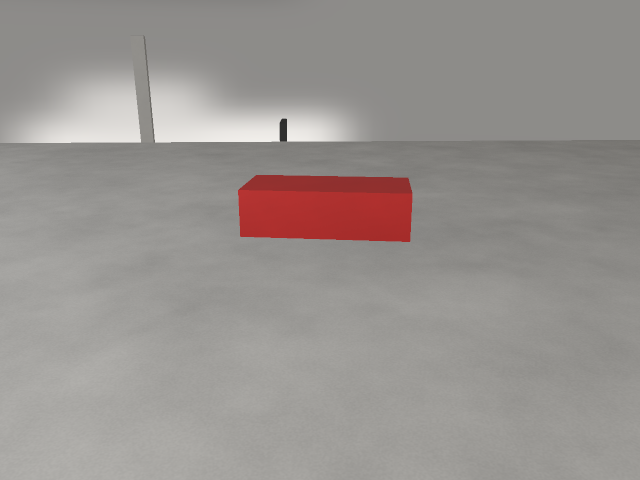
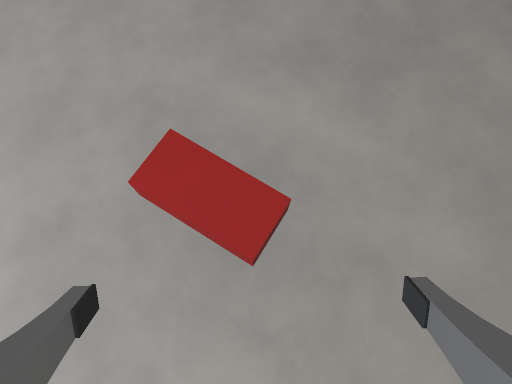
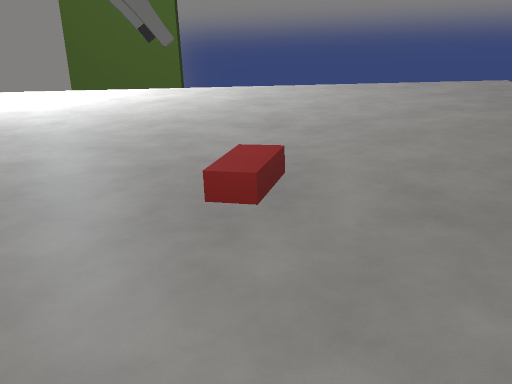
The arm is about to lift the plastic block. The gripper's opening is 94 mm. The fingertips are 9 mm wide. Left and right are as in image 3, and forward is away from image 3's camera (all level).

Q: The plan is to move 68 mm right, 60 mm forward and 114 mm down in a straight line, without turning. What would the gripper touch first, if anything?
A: The plastic block
